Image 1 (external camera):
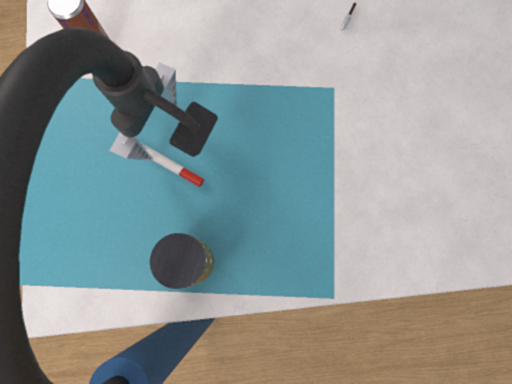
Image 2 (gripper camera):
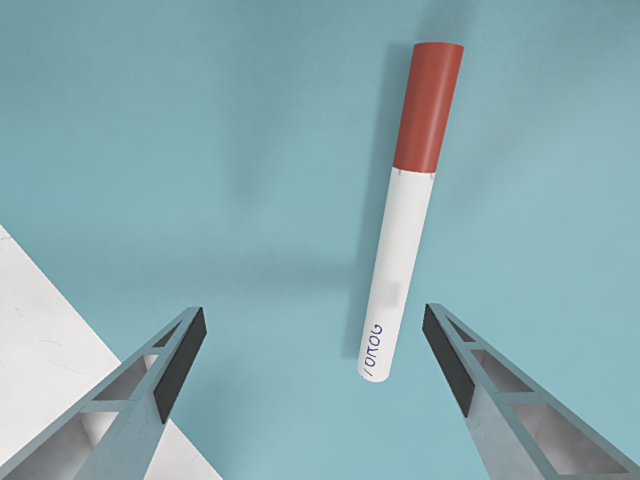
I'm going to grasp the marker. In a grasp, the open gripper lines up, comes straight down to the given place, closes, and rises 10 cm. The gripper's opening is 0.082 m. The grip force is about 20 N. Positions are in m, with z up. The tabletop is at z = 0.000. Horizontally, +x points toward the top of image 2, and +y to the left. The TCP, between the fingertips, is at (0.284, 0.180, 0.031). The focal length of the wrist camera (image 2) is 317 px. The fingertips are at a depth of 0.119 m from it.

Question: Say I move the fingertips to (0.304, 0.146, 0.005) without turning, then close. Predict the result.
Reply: It's held firmly, and lifts cleanly.

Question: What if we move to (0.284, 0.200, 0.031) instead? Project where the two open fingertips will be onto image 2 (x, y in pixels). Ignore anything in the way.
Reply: (150, 320) and (370, 317)

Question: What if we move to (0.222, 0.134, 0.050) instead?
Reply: (330, 478) and (534, 473)

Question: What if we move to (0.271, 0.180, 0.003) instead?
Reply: (227, 307) and (401, 304)

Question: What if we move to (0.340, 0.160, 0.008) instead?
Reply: (258, 157) and (476, 156)
